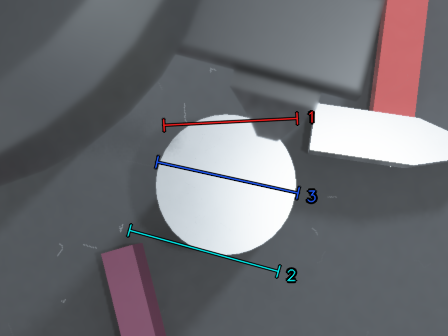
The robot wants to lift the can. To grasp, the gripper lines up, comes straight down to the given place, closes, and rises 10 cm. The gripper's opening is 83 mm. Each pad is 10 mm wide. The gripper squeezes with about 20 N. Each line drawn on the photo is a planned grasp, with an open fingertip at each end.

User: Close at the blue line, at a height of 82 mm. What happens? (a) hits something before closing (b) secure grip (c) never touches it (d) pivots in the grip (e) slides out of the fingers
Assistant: b
